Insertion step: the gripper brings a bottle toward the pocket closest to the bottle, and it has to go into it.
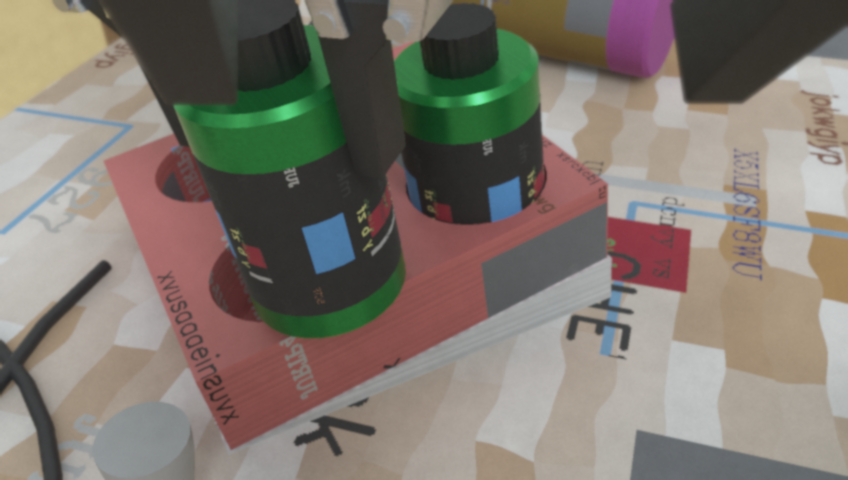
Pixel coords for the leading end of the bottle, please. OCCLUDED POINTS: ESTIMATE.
(330, 285)

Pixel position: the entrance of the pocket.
(283, 265)

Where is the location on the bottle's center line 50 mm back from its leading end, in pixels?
(285, 137)

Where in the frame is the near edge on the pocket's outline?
(299, 316)

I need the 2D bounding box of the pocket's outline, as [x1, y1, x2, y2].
[209, 216, 358, 322]

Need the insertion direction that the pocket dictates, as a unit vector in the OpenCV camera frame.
[0.14, 0.75, 0.65]

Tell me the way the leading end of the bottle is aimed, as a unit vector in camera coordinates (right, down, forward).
[0.14, 0.75, 0.65]

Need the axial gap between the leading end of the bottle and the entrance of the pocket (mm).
2 mm

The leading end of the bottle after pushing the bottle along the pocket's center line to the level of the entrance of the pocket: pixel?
(332, 289)

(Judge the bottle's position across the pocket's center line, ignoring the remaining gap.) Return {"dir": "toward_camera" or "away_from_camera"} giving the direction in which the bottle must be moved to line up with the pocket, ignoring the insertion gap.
{"dir": "away_from_camera"}

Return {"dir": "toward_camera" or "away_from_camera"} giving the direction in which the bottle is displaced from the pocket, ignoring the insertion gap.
{"dir": "toward_camera"}

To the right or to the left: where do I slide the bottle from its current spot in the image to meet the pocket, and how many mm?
To the left, 11 mm

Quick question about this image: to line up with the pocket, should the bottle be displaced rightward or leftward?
It should be displaced leftward.

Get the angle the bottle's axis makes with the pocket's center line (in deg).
0°
